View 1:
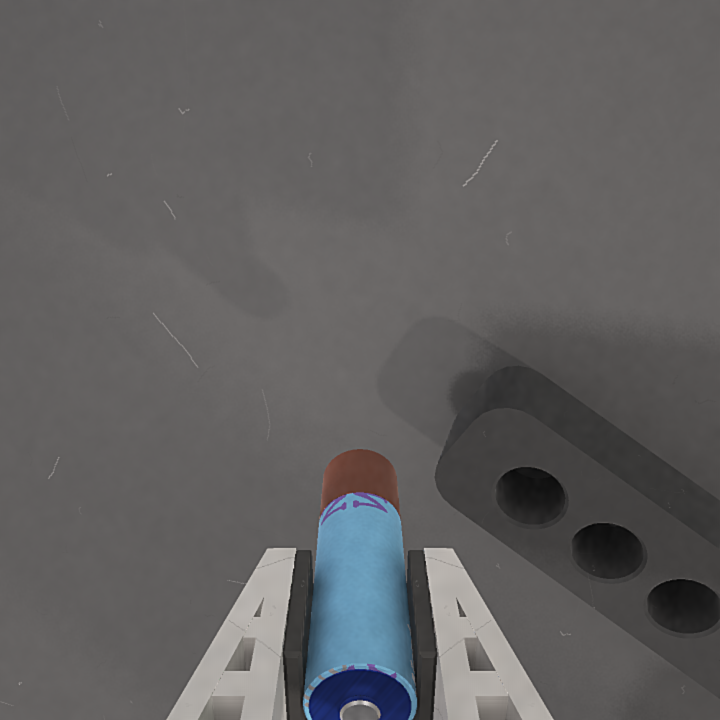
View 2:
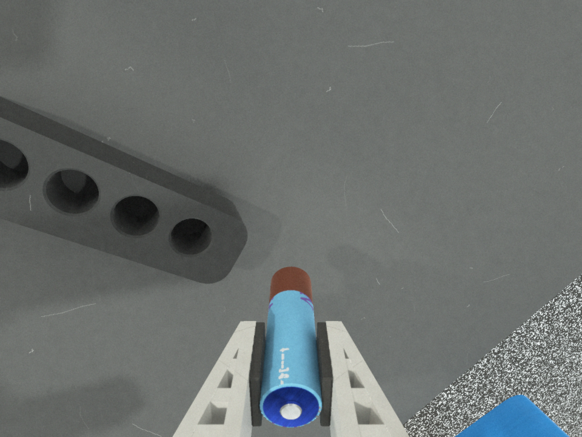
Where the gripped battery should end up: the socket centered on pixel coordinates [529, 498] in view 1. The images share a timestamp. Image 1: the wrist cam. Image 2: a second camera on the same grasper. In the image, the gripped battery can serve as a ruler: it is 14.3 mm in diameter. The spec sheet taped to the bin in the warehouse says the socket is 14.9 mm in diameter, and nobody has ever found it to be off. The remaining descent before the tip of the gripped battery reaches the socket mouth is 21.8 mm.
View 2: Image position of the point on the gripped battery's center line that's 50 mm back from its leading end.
(290, 407)
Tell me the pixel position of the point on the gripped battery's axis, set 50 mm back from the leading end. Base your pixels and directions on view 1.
(360, 707)
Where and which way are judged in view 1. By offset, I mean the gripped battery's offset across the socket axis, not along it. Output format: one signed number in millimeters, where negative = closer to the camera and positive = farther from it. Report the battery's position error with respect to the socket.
-5.6
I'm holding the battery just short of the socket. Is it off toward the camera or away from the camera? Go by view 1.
It's off toward the camera.
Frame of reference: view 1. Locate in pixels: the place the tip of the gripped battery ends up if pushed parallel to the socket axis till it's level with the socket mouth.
(389, 426)
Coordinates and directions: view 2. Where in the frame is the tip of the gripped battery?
(290, 283)
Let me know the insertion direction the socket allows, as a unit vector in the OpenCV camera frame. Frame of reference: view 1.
[0.30, -0.39, 0.87]
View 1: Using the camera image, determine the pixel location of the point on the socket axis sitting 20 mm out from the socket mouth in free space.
(520, 558)
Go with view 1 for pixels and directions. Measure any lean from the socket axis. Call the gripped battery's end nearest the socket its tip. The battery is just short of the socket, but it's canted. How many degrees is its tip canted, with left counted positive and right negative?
+17°
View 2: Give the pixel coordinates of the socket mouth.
(191, 237)
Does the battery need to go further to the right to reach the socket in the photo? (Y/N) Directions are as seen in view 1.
Y
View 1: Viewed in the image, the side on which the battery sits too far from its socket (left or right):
Left
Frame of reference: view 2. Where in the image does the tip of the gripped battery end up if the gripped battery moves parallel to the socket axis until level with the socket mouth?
(274, 254)
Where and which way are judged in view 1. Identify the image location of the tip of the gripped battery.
(360, 479)
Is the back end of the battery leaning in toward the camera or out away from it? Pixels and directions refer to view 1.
toward
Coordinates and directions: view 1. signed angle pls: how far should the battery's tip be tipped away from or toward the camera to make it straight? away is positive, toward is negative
-4°
